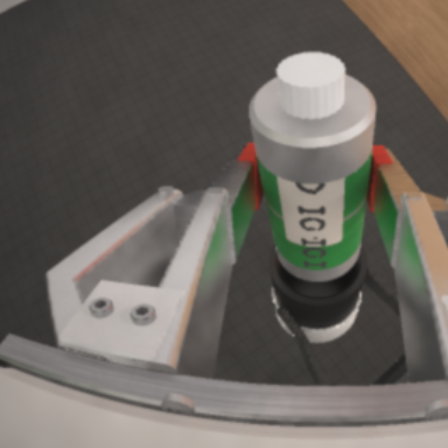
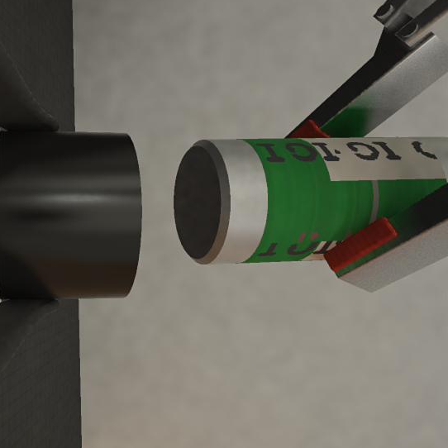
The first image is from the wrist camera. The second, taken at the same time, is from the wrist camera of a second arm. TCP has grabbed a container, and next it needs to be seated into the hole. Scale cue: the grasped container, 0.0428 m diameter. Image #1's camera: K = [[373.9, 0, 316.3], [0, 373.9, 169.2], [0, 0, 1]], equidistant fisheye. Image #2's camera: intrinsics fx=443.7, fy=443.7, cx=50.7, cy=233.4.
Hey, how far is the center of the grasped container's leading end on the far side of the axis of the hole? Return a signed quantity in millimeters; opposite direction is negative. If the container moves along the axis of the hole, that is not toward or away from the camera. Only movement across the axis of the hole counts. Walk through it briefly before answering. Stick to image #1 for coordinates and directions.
Image #1: leading end at (318, 246), hole at (318, 259)
Image #2: leading end at (194, 202), hole at (120, 216)
Let g be the gap along the axis, d the offset away from image #1's camera, and s the offset to the right in image #1
s ≈ -0.4 mm
In image #1 it looks 7.0 mm out along the axis: 0.49 g + 0.87 d = 7.0
In image #2 it looks 25.2 mm out along the axis: 0.98 g - 0.15 d + 0.15 s = 25.2
Solving: g = 24.9 mm, d = -6.0 mm
Answer: -6.0

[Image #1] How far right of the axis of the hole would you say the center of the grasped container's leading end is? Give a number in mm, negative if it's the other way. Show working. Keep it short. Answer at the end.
Leading end at (318, 246), hole at (318, 259)
Gap along the axis ≈ 25.0 mm
Pushed straight in, it lands at (317, 268)
Its miss has a component of 0.7 px left
Scale that way ≈ 1.75 px/mm
Offset = 0.7 / 1.75 = 0.4 mm
Answer: -0.4

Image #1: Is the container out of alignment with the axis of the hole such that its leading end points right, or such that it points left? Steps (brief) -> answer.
Leading end at (318, 246)
50 mm back along its center line: (315, 181)
If it were straight, that would be at (320, 181)
The difference has a component of 5.3 px left
At about 2.45 px/mm, that's 5.3 / 2.45 = 2.2 mm
Its tail end leans asin(2.2 / 50) = 3° that way, so its leading end points right
Answer: Right
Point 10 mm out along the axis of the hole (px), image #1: (318, 250)
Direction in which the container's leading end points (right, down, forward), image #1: [0.03, 0.69, 0.73]
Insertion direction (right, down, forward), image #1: [-0.02, 0.68, 0.73]
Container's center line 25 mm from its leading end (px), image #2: (263, 201)
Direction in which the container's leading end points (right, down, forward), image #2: [-1.00, 0.03, -0.09]
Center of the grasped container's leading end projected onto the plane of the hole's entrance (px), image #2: (122, 202)

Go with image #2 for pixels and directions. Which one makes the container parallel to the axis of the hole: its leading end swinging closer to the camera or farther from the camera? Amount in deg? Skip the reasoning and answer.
2° farther

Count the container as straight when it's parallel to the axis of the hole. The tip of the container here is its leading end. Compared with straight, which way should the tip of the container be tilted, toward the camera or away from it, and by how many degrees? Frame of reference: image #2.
Away from the camera, 2°
